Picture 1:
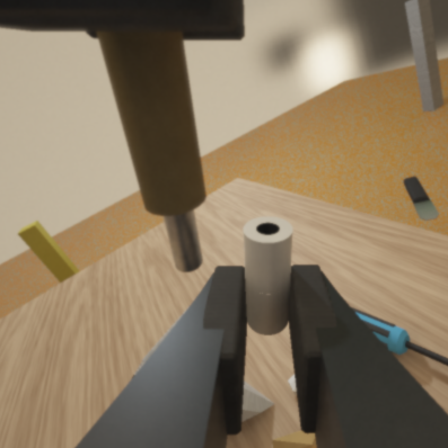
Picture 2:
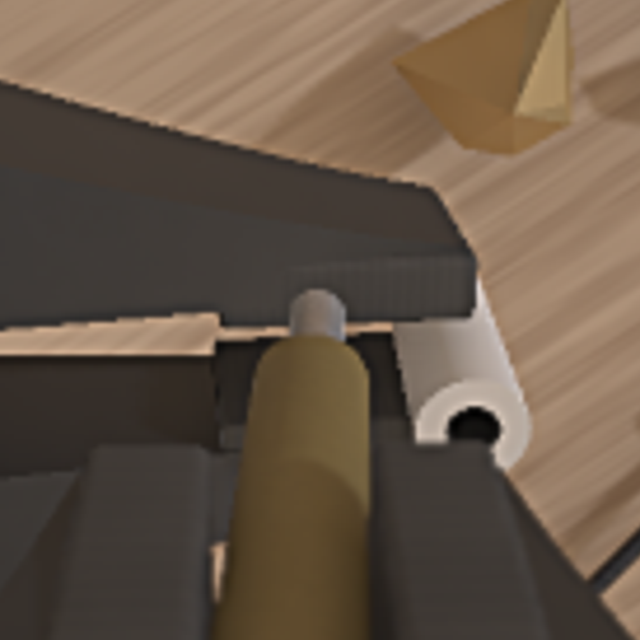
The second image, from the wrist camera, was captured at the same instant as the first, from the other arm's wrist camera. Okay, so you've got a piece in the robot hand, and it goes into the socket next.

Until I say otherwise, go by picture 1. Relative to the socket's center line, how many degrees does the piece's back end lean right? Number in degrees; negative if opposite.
-2

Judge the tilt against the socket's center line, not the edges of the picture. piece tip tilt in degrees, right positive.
2

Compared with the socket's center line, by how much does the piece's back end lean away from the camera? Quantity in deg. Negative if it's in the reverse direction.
-4

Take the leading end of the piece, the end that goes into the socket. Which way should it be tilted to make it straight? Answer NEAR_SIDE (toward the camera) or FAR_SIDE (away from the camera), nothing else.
NEAR_SIDE

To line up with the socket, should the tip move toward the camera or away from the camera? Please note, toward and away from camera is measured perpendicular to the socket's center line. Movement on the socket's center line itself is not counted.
Away

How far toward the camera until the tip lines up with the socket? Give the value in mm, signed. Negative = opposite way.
-11.7

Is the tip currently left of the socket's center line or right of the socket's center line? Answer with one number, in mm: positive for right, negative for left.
-13.6

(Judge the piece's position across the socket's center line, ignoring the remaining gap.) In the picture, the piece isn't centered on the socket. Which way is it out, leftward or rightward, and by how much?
Leftward, 13.6 mm
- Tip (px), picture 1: (189, 263)
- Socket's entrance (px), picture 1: (267, 228)
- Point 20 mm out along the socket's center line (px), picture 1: (268, 125)
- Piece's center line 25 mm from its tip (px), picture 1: (153, 89)
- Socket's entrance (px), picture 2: (473, 431)
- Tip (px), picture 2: (316, 312)
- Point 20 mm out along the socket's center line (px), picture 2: (521, 597)
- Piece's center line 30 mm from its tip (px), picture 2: (297, 558)
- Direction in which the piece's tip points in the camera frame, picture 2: [0.06, -0.31, 0.95]
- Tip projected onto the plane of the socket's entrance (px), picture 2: (315, 299)
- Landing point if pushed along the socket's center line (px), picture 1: (190, 274)

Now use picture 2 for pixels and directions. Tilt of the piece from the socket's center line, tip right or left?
Right

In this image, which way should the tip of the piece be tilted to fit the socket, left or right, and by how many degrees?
Left, 4 degrees
